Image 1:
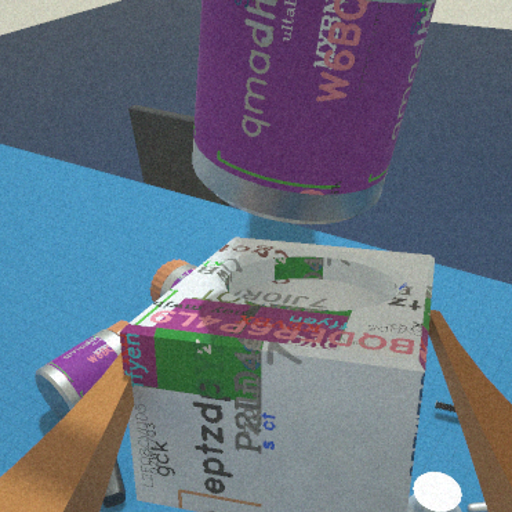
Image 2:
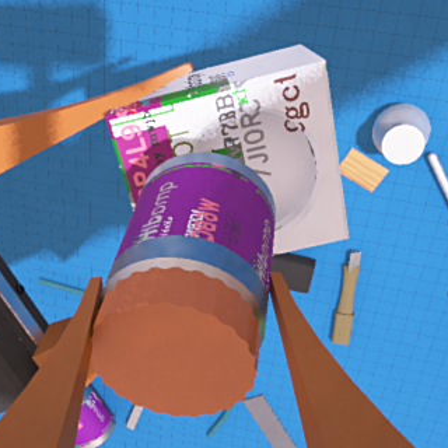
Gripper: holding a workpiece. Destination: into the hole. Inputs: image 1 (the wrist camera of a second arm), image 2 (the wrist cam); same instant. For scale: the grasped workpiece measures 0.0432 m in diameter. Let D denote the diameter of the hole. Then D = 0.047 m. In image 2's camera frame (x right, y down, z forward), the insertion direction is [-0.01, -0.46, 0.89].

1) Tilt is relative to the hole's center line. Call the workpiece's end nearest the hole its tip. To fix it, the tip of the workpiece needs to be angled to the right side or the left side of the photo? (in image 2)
It needs to be angled to the left side.
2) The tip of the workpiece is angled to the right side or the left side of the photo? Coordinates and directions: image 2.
It is angled to the right side.
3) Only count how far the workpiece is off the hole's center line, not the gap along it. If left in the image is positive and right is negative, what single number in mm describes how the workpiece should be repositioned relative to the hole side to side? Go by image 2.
-17 mm
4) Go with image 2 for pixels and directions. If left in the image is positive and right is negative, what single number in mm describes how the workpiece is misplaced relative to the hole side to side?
+17 mm
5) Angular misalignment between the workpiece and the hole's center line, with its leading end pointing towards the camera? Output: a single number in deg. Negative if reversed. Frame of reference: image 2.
11.6
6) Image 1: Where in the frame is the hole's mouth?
[311, 275]
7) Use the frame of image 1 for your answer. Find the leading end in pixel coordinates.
[287, 179]
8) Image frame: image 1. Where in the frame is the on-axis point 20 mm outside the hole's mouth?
[314, 202]
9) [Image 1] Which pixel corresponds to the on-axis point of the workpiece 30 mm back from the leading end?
[311, 40]
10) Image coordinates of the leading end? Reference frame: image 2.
[207, 209]
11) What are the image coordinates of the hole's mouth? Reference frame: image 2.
[252, 178]
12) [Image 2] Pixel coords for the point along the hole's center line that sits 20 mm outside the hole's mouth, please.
[258, 197]
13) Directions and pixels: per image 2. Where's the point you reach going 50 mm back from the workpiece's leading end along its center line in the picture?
[181, 320]
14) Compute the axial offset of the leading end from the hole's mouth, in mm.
29 mm
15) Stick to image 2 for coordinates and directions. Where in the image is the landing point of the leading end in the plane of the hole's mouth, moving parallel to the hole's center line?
[204, 181]
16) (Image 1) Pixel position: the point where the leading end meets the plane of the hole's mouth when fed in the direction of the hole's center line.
[284, 295]
